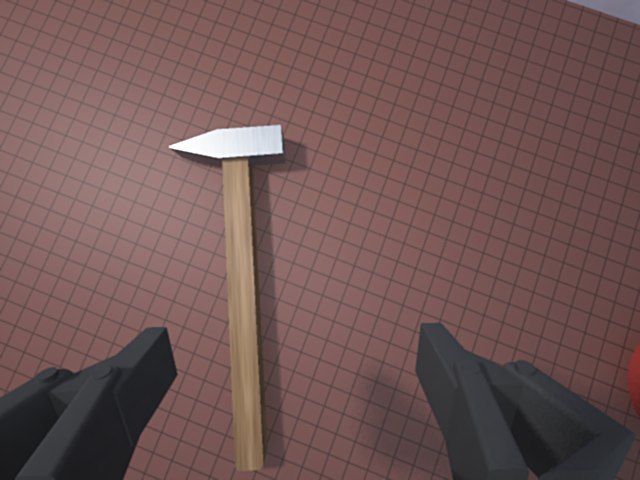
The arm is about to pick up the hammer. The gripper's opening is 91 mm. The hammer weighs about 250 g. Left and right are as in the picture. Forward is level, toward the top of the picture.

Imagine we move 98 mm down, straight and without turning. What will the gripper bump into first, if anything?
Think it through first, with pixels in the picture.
Path of the gripper's tip: [295, 350] to [307, 310]
Height above the table: 107 mm to 8 mm
After 88 mm, a finger hits the hammer at [240, 327].
Answer: The hammer
